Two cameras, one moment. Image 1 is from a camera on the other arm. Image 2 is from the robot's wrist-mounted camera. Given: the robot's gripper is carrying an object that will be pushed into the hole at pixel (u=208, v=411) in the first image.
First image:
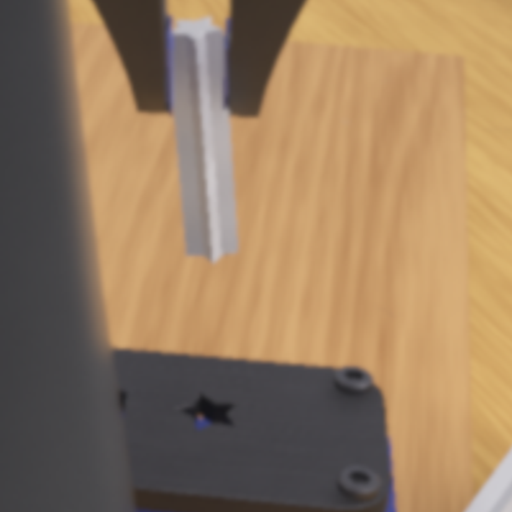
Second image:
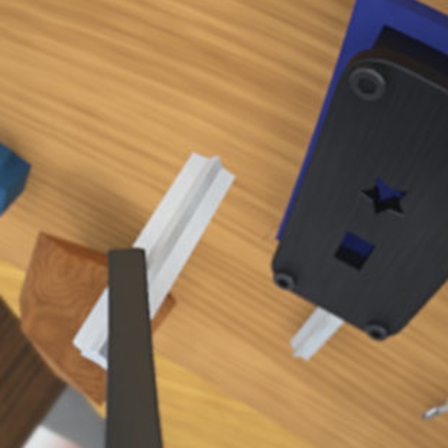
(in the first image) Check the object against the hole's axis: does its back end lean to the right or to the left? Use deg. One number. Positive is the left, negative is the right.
7

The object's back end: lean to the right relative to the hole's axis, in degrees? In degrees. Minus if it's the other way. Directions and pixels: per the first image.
-7

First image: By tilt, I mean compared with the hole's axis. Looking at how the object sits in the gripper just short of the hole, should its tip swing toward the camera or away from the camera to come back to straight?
Its tip should swing 2° toward the camera.

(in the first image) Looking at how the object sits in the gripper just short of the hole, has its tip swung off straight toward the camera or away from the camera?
Its tip has swung 2° away from the camera.

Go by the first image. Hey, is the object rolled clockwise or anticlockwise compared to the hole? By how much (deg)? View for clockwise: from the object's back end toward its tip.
24° anticlockwise

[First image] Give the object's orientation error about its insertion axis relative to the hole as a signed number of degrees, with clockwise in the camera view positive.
-24°

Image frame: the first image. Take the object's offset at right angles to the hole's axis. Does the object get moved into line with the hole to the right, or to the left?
right

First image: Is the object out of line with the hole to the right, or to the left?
left

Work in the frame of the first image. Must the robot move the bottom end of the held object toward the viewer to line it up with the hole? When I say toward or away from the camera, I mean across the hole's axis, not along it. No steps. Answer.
yes

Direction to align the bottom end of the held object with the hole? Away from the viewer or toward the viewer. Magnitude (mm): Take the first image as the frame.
34.4 mm toward
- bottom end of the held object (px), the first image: (211, 250)
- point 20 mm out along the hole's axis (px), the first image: (215, 315)
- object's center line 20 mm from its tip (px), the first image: (204, 157)
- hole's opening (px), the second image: (384, 198)
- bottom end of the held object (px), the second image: (212, 167)
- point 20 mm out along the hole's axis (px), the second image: (357, 266)
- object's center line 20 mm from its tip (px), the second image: (167, 242)
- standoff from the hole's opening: 12.4 mm
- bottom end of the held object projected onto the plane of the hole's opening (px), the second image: (237, 133)
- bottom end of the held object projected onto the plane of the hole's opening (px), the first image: (208, 305)
